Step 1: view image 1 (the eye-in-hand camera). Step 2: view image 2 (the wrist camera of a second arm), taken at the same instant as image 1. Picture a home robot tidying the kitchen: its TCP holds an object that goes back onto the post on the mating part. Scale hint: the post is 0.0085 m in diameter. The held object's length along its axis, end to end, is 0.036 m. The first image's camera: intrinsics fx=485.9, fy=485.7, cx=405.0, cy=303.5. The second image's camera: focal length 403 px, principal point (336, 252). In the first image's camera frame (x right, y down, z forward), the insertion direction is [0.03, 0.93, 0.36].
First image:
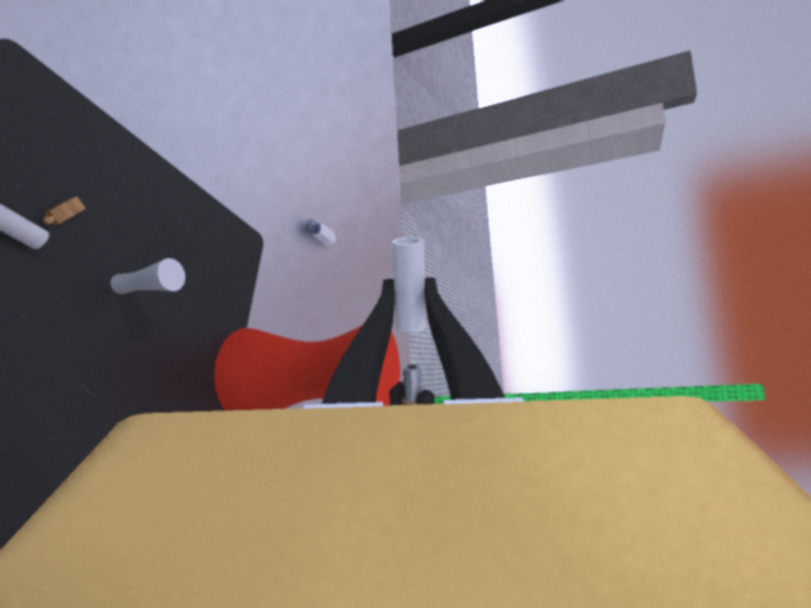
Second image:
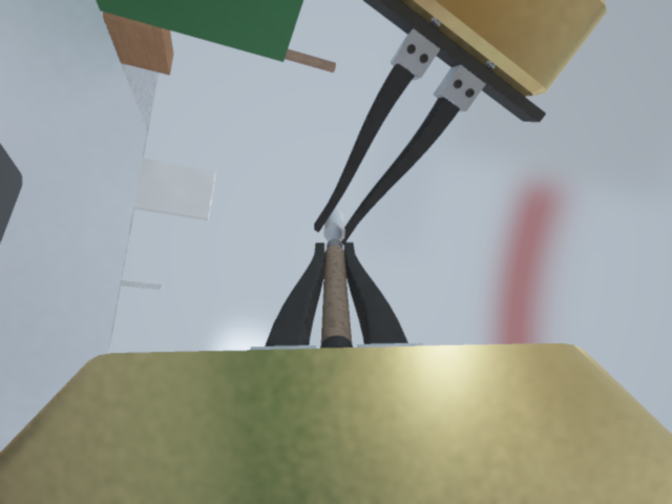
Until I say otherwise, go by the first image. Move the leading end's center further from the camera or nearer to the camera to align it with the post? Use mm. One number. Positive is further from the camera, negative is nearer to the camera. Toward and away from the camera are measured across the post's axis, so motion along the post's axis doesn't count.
0

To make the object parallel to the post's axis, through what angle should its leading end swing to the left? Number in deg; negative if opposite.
0
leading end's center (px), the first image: (410, 327)
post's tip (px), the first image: (412, 367)
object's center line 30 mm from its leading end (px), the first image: (408, 257)
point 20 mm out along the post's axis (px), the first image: (410, 324)
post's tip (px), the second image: (334, 244)
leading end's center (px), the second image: (334, 233)
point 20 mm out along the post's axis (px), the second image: (334, 233)
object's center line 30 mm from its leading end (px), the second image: (334, 219)
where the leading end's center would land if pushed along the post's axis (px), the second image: (334, 244)
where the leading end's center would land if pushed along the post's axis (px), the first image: (412, 367)
